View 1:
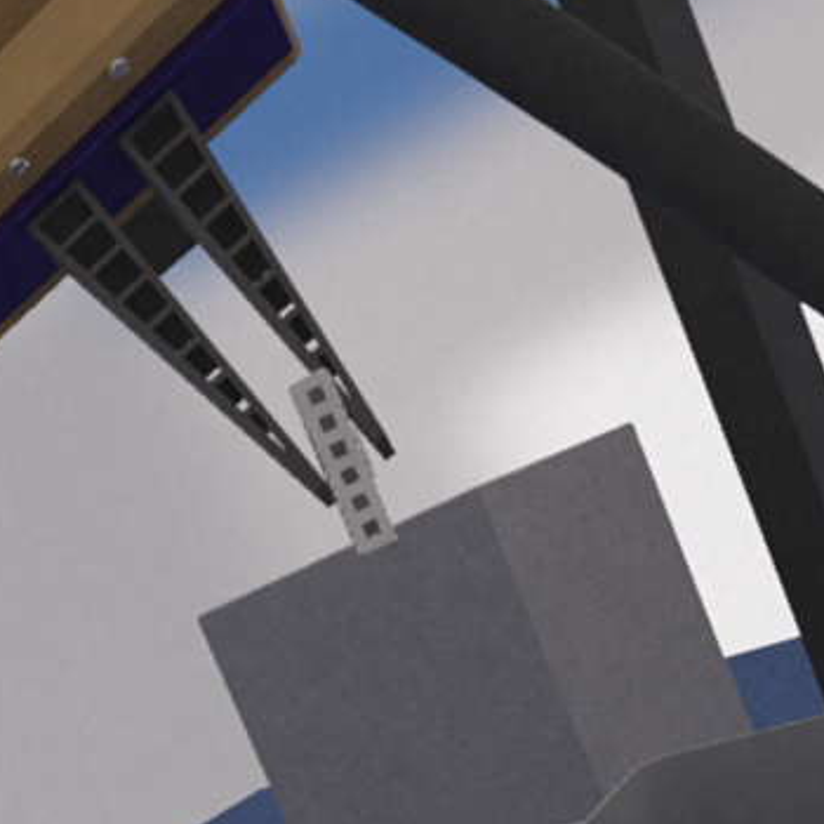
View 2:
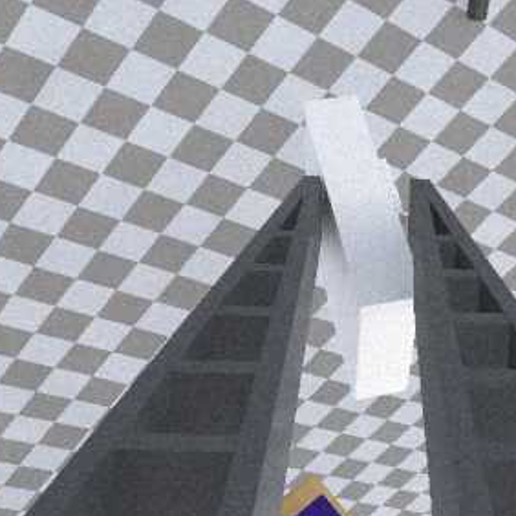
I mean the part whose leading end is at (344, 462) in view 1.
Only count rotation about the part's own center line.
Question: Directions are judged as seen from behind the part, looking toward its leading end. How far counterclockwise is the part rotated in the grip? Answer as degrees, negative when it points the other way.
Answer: 15
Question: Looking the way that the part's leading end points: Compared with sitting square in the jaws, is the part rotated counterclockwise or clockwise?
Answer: Counterclockwise
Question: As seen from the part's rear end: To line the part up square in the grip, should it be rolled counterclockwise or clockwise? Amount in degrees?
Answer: Clockwise, 15 degrees
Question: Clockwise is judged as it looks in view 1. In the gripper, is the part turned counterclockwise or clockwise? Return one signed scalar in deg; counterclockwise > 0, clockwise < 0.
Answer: -15
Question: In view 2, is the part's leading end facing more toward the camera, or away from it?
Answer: Away
